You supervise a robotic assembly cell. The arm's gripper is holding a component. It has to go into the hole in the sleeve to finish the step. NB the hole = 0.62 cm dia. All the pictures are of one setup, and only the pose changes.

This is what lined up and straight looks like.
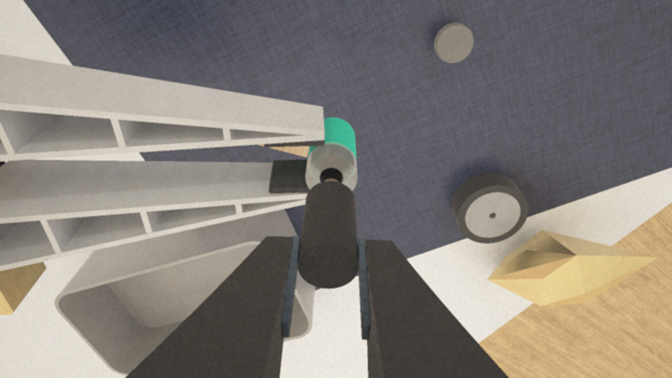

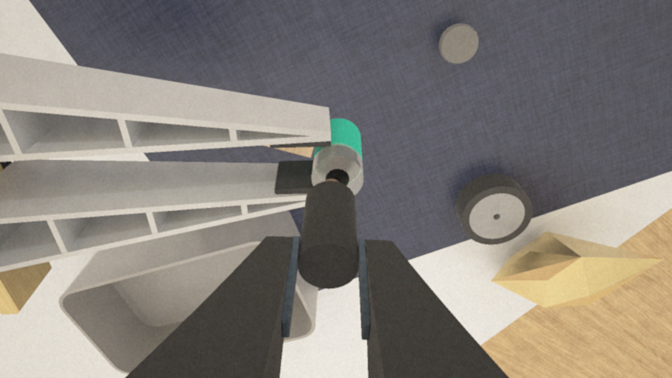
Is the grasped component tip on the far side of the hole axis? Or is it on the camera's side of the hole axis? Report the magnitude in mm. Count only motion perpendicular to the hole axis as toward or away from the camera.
0 mm

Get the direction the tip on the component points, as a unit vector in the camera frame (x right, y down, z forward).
[0.01, -0.54, 0.84]

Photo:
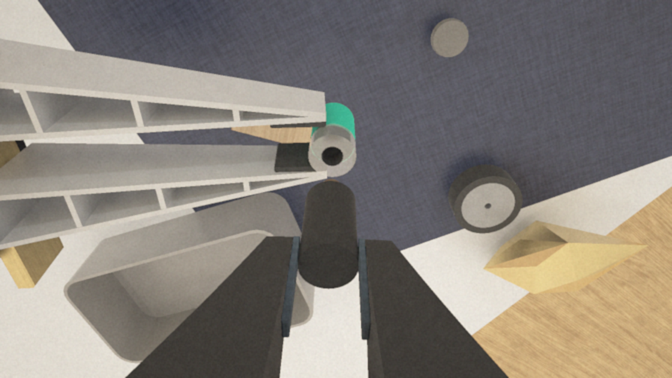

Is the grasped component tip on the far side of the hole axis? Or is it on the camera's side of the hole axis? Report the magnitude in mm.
0 mm

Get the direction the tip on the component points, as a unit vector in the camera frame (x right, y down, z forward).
[0.01, -0.54, 0.84]

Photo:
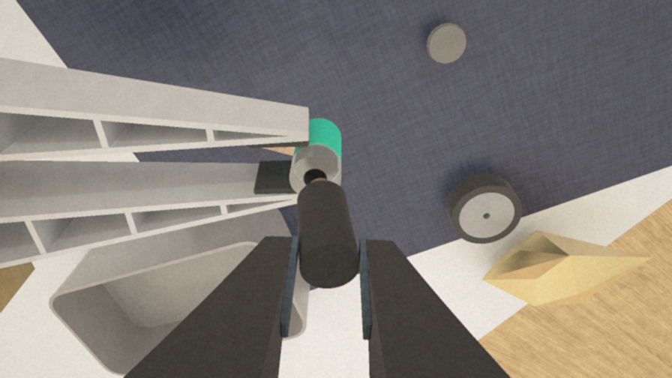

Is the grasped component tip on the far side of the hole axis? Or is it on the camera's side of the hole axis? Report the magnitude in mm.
camera's side, 1 mm

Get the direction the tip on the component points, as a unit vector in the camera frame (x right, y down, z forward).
[-0.10, -0.55, 0.83]

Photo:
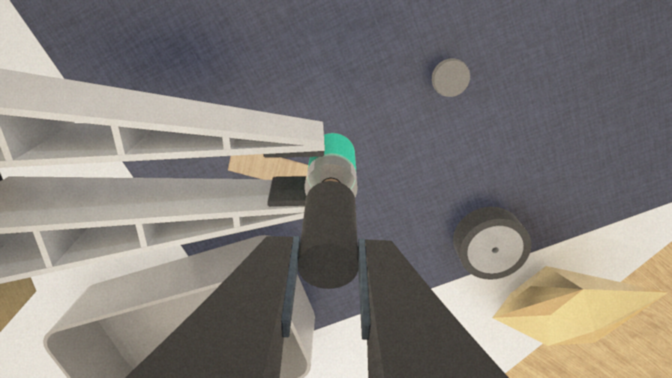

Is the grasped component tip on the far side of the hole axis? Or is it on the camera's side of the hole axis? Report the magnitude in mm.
camera's side, 1 mm

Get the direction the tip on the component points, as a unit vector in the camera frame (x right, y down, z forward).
[0.01, -0.54, 0.84]

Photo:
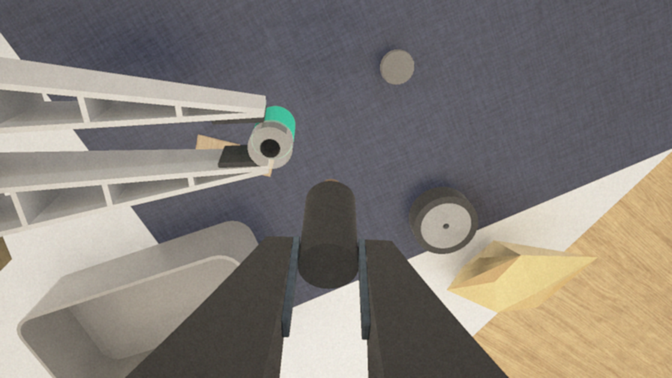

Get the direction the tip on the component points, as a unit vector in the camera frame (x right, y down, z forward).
[0.01, -0.54, 0.84]

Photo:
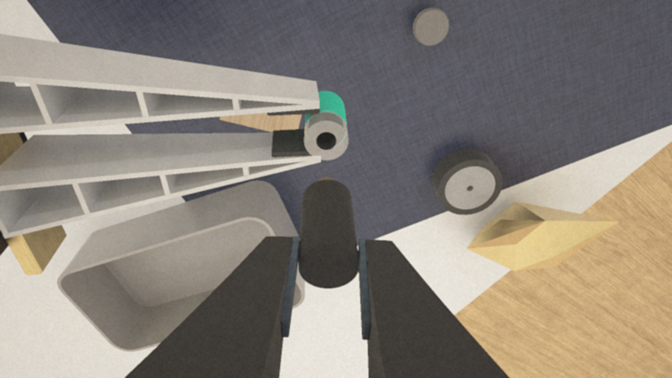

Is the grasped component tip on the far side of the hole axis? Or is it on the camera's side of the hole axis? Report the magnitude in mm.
camera's side, 2 mm

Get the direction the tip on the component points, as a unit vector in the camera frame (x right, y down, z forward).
[-0.04, -0.56, 0.83]

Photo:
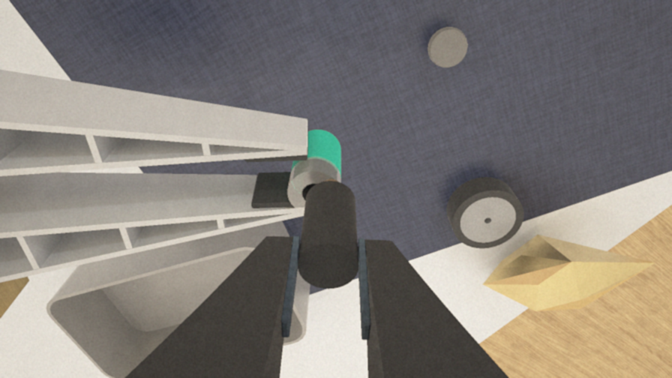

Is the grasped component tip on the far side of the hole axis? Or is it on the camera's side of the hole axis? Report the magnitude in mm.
camera's side, 2 mm

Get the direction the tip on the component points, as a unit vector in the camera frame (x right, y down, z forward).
[0.01, -0.54, 0.84]
